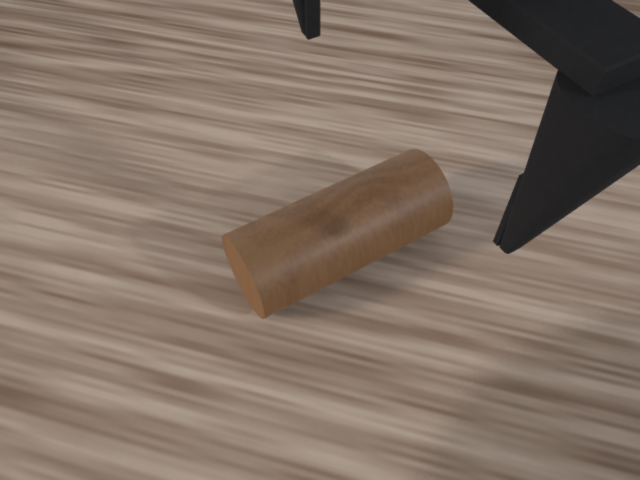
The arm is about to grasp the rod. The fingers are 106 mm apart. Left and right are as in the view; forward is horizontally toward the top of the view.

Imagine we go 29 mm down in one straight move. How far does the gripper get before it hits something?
All the way
